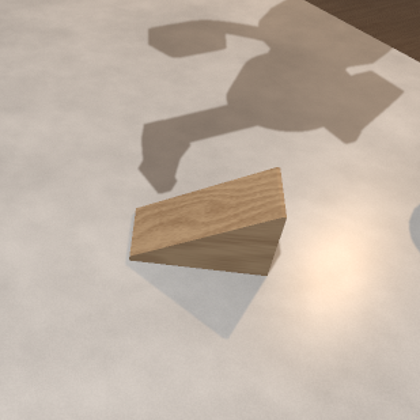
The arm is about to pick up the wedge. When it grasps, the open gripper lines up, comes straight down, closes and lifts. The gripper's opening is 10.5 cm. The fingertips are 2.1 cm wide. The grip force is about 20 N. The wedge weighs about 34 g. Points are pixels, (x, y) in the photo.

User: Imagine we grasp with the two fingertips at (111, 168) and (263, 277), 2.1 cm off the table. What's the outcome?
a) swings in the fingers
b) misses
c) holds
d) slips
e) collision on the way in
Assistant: d
